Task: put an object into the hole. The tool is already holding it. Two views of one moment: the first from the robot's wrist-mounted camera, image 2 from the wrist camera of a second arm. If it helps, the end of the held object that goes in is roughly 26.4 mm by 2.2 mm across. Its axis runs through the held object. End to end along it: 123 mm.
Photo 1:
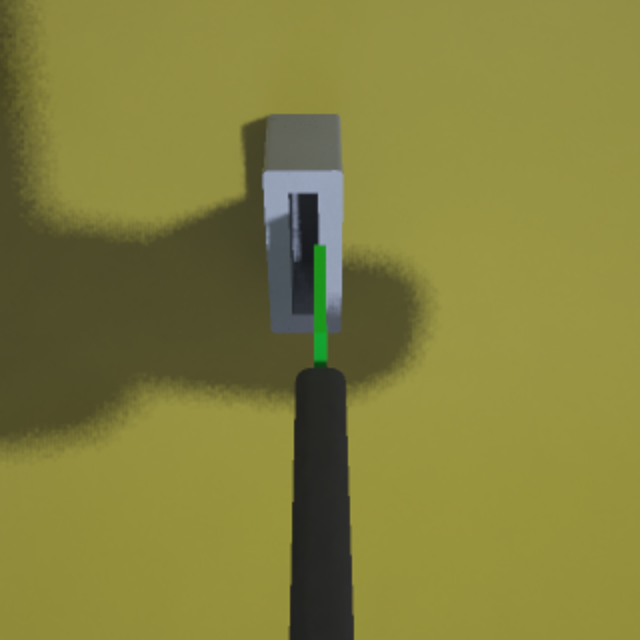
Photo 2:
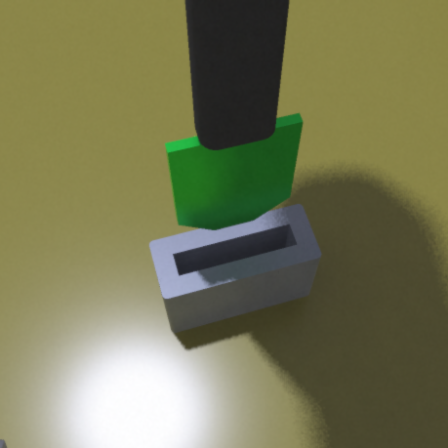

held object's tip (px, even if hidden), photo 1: [320, 278]
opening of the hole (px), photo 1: [304, 257]
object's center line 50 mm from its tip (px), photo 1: [320, 445]
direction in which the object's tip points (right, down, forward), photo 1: [-0.01, -0.72, 0.70]
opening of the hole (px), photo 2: [235, 249]
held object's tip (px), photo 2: [233, 223]
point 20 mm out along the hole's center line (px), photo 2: [236, 208]
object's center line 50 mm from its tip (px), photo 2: [235, 81]
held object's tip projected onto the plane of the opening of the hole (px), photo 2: [233, 237]
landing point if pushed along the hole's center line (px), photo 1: [319, 259]
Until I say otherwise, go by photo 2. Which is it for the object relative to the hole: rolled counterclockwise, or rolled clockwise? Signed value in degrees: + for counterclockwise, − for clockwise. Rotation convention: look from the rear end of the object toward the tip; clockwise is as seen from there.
0.0
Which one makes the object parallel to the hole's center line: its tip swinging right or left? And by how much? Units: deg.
0.0 degrees
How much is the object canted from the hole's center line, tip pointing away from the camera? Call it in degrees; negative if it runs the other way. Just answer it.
0.1
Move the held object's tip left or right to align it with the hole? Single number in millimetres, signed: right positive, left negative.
0.6
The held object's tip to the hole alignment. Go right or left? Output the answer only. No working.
right
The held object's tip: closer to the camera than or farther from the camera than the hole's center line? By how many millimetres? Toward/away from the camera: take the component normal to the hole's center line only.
farther, 3.2 mm
